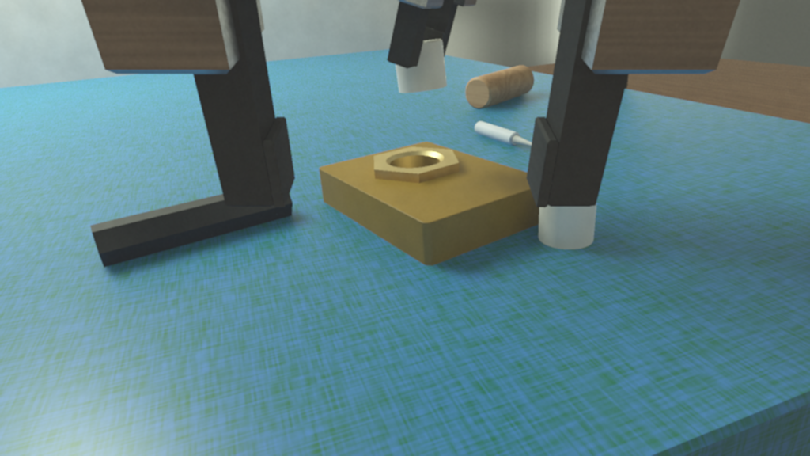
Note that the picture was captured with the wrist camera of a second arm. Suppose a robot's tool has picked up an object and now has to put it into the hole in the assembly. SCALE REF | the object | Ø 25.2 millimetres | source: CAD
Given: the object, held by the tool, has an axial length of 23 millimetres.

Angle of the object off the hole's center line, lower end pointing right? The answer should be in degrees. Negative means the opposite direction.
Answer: +4
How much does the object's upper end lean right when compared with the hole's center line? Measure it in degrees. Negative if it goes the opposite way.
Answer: -4
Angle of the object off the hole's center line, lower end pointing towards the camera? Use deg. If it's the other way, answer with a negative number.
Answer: +3
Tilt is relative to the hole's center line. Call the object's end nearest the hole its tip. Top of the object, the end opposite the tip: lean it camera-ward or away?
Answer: Camera-ward
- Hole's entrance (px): (414, 159)
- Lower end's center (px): (423, 88)
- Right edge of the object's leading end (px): (446, 85)
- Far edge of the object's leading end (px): (422, 86)
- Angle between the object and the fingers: 23 deg
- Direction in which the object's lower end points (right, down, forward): [0.13, 0.93, 0.36]
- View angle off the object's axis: 84 deg
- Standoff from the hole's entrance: 38.6 mm
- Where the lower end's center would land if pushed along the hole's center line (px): (426, 159)
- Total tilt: 5 deg
